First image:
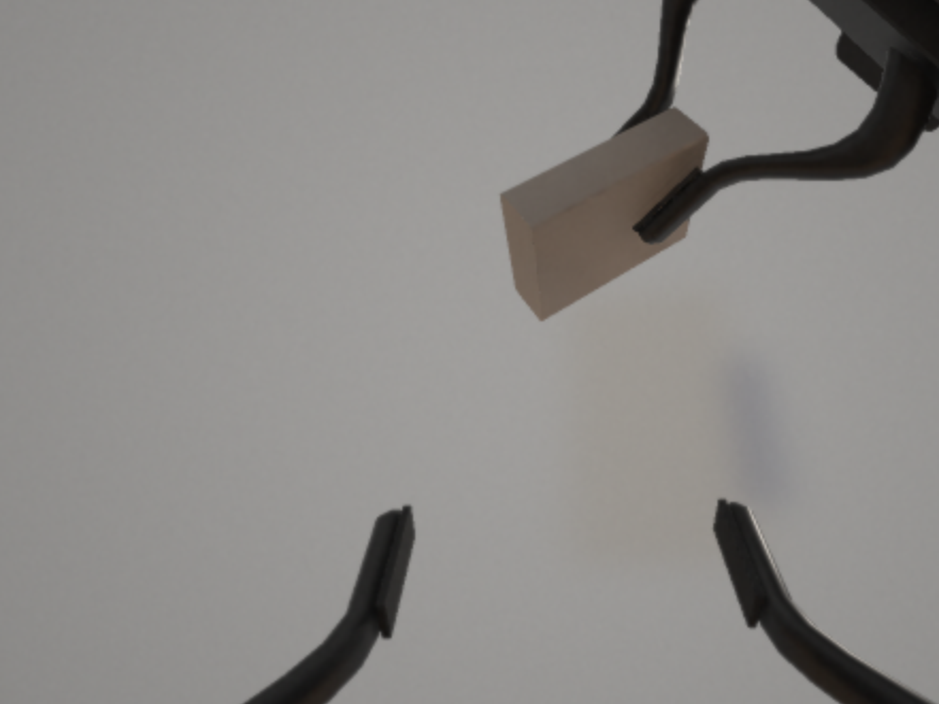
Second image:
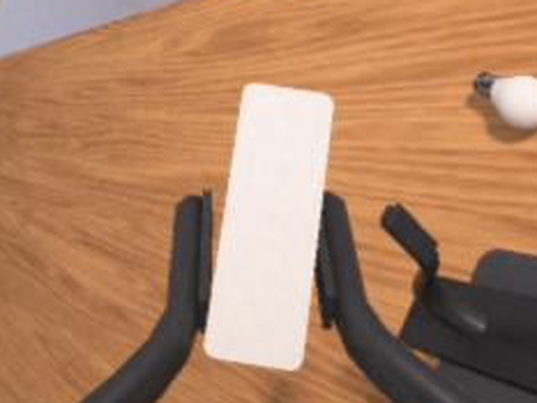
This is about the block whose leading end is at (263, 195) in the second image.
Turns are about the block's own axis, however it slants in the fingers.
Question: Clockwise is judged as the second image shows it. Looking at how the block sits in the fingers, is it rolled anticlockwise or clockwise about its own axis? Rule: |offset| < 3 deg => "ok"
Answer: Clockwise

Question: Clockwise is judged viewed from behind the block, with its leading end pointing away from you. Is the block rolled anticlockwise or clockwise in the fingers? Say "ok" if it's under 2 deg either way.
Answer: Clockwise

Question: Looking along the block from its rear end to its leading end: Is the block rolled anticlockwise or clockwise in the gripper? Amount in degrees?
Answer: 10 deg clockwise
